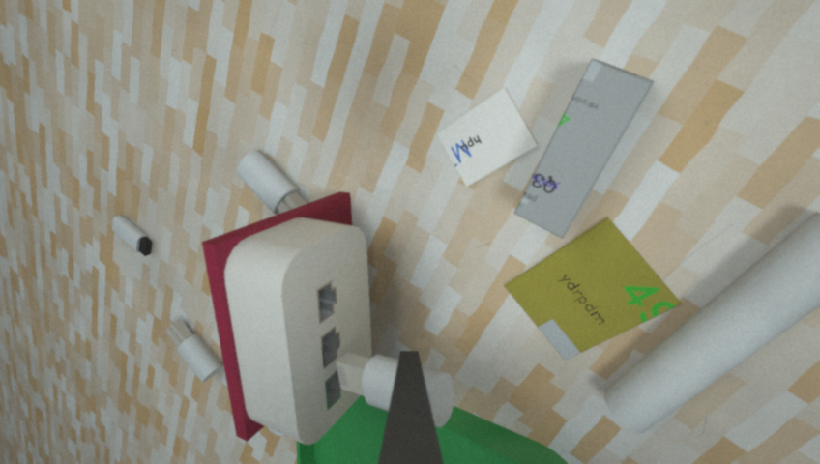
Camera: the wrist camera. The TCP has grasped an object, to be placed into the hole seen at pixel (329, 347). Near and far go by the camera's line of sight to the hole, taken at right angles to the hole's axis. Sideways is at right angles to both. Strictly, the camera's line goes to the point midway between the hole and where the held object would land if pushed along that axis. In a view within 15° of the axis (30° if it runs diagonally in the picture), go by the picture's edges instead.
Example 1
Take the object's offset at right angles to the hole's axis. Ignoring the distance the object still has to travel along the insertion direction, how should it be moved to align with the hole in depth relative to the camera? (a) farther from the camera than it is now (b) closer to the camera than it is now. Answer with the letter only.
b
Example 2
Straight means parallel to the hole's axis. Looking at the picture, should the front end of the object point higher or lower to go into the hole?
higher
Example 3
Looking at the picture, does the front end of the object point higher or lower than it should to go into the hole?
lower
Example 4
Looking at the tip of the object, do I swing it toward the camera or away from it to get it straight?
Toward
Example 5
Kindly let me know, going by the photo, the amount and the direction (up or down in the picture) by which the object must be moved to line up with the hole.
Up, 6 mm
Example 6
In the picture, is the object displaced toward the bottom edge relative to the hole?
Yes
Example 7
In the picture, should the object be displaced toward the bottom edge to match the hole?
No
